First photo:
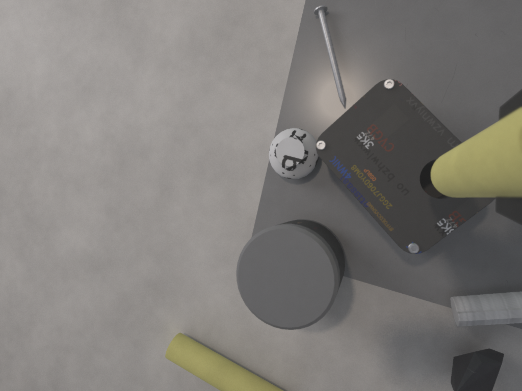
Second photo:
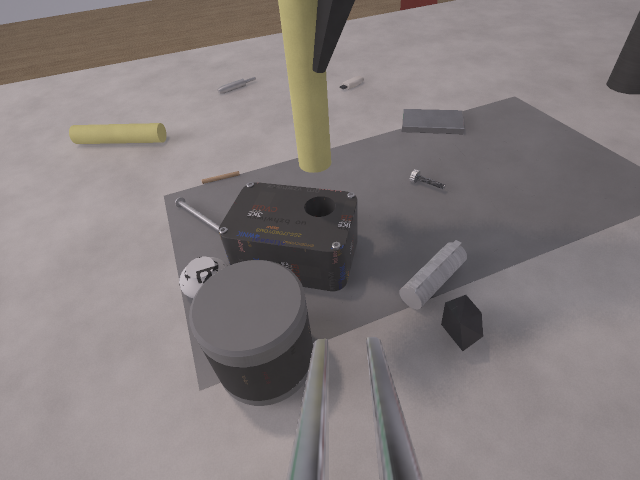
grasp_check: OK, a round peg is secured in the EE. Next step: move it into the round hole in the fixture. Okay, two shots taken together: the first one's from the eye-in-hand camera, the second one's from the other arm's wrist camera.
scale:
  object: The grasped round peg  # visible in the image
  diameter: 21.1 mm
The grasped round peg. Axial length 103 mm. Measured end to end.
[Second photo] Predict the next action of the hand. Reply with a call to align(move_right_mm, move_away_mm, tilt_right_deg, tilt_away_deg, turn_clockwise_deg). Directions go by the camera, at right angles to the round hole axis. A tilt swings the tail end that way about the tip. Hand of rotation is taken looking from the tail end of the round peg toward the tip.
align(0.5, 0.2, 0, 0, 0)
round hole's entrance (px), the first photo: (441, 178)
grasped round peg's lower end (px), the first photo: (456, 174)
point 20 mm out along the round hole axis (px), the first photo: (449, 176)
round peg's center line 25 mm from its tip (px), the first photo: (470, 170)
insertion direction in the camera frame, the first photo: [0.30, 0.00, 0.96]
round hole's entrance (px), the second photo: (319, 206)
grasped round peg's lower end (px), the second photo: (315, 163)
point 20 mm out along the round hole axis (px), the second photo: (317, 184)
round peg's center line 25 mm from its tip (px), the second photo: (312, 128)
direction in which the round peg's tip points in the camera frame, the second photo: [0.07, 0.70, 0.71]
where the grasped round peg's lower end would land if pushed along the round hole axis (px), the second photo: (319, 206)
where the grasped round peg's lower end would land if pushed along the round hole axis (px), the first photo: (440, 178)
